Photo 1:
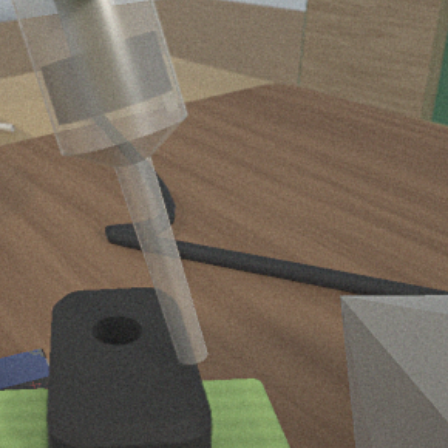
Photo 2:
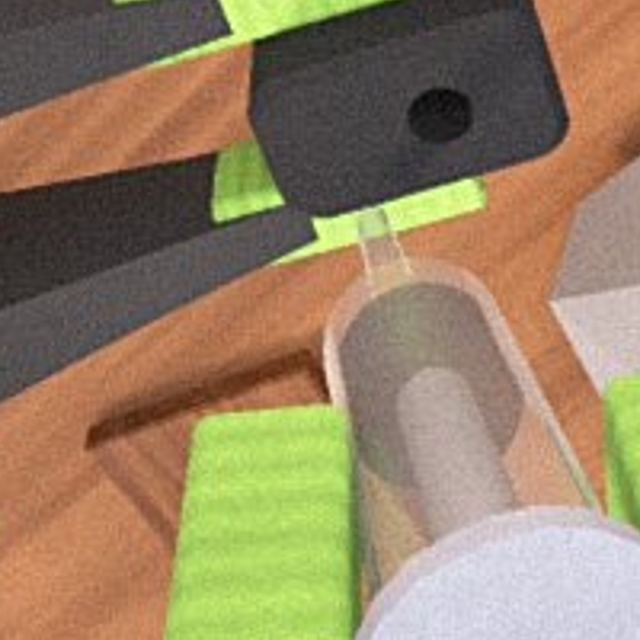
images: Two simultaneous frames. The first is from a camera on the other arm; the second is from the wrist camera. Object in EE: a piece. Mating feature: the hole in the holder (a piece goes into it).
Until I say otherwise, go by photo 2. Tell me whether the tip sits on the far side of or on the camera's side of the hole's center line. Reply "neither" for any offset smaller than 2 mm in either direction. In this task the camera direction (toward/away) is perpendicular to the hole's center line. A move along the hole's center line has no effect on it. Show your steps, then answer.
Photo 2: tip at x=371, y=222, hole at x=440, y=115
Photo 1: tip at x=193, y=356, hole at x=117, y=330
Let g be the gap along the axis, d the offset away from photo 2's camera, and s the offset to the right in photo 2
s ≈ -7.4 mm
In photo 2 it looks 8.6 mm out along the axis: 0.56 g + 0.83 d + 0.04 s = 8.6
In photo 1 it looks -2.9 mm out along the axis: 0.84 g - 0.09 d + 0.54 s = -2.9
Solving: g = 2.3 mm, d = 9.2 mm
So: far side
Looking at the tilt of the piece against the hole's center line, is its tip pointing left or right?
left
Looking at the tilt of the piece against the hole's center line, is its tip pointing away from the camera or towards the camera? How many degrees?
away, 17 degrees
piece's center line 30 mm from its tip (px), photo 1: x=109, y=87
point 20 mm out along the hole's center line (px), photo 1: x=112, y=175
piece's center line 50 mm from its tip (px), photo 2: x=486, y=551
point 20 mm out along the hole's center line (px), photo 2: x=463, y=261
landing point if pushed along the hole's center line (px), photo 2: x=370, y=206
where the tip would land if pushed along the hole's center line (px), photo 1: x=193, y=375
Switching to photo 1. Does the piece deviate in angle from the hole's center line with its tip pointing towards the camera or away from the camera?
towards
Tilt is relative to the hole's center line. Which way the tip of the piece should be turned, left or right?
It should be turned to the left.
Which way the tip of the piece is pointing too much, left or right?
It points too much to the right.
